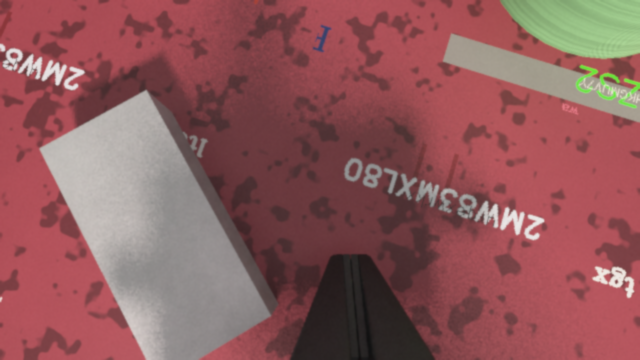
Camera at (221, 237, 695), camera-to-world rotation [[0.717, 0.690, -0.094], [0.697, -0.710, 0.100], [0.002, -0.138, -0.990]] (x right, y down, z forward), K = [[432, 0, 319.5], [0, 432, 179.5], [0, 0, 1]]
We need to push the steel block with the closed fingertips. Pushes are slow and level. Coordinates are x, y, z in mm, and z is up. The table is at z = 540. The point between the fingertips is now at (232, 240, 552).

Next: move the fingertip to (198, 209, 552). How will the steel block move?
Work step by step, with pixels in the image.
The push goes from (349, 257) to (209, 252).
In the image, it goes mostly left.
The center of mass is at (165, 230).
The push's line passes below the center of mass.
Pushing left, below the center of mass, turns it clockwise.
Answer: It slides, and turns clockwise by about 30° (seen from above).

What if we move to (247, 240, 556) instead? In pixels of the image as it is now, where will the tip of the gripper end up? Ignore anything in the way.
(385, 292)
